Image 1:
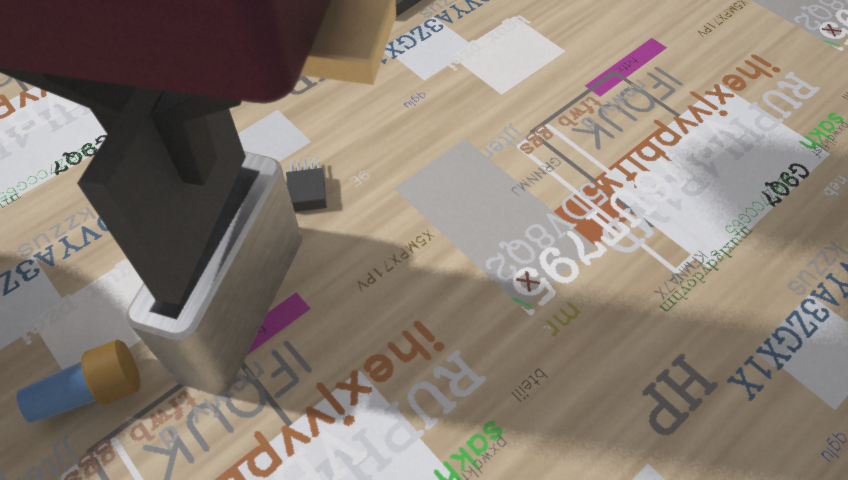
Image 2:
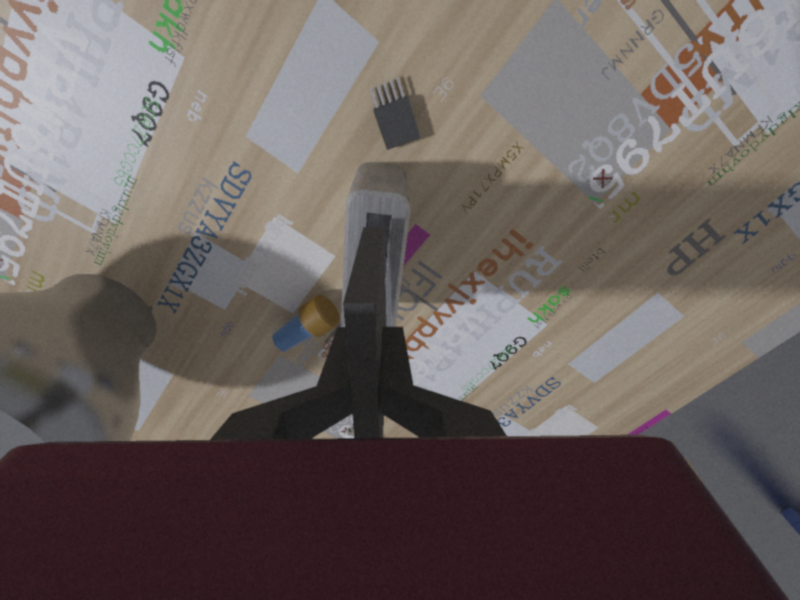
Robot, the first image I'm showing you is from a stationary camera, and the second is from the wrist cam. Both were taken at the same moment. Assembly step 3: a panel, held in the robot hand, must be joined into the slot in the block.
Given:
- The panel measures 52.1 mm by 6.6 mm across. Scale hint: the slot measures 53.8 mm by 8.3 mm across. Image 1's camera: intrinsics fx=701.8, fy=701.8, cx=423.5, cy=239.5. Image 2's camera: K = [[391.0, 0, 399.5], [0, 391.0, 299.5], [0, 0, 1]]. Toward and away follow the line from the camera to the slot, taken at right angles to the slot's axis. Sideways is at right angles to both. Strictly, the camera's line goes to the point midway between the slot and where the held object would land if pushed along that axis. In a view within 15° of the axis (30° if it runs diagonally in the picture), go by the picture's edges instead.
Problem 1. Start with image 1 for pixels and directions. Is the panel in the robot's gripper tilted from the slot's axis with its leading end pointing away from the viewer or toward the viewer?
toward

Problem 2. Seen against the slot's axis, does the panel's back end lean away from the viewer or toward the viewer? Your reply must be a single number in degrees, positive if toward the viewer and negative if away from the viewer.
-2

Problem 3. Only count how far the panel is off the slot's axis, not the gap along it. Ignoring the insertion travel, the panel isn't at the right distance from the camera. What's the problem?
It's too close to the camera.

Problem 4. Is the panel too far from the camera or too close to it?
Too close to the camera, by 1.5 mm.

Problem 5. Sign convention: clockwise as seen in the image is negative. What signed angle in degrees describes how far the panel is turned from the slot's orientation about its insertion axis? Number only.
6

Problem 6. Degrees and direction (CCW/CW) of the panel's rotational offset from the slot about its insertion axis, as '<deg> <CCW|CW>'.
6 CCW

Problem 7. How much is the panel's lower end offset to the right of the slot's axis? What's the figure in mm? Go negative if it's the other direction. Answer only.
0.5
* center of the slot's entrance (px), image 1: (208, 236)
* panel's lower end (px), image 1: (204, 223)
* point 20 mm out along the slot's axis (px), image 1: (188, 195)
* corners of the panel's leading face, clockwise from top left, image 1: (225, 154), (246, 157), (178, 304), (155, 300)
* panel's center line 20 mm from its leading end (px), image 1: (182, 178)
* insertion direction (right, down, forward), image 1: [0.01, 0.55, 0.84]
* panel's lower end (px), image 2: (376, 299)
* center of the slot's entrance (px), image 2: (373, 286)
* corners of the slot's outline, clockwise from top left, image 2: (366, 213), (392, 215), (378, 346), (357, 344)
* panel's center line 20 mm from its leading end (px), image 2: (372, 332)
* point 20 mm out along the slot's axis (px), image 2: (370, 316)
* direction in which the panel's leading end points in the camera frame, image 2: [0.00, -0.49, 0.87]
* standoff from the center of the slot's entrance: 8.1 mm
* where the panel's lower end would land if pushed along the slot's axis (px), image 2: (377, 288)
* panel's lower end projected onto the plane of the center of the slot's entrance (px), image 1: (211, 239)
